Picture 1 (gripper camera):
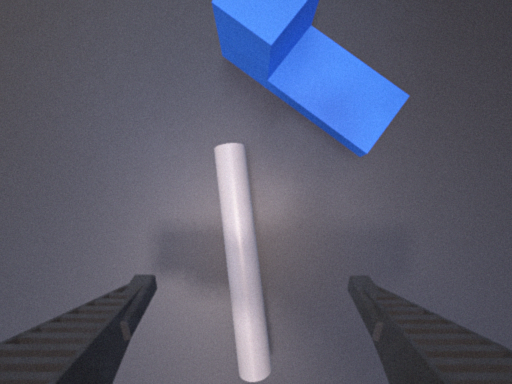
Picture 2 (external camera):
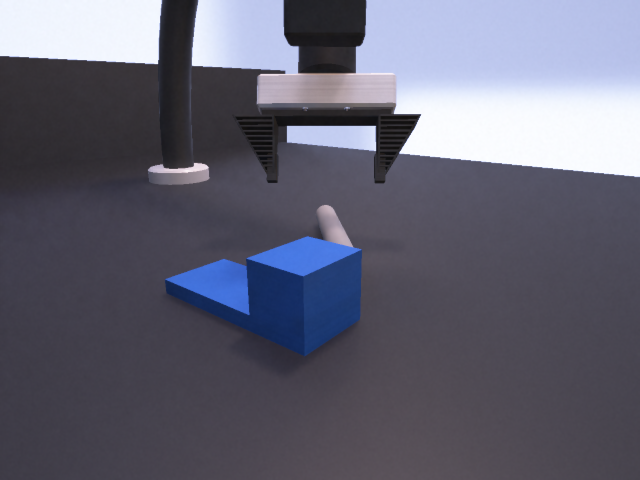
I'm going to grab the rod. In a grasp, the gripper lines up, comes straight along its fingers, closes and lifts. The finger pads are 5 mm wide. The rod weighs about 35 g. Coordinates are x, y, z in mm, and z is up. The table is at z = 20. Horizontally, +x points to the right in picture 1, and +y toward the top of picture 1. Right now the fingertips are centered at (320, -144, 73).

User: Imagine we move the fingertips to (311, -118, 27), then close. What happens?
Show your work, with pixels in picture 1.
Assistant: Open fingertips: (174, 216) and (302, 217)
Their height above the table: 7 mm
Way in: clear.
The fingers overlap it by 14 mm from their tips.
Width at the pads: 19 mm
Once gripped, the pads press on it about 5° from head-on.
Weight: about 35 g
Center of mass: (242, 254)
The pads can hold that.
Answer: It's held firmly, and lifts cleanly.

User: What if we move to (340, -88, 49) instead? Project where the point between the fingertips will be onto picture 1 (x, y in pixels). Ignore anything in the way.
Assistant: (290, 162)

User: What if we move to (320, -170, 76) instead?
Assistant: (252, 350)

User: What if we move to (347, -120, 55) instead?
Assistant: (307, 221)

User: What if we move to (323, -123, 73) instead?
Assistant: (260, 231)

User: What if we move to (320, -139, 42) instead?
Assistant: (252, 255)

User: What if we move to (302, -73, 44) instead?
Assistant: (221, 137)

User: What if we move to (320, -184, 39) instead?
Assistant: (252, 337)
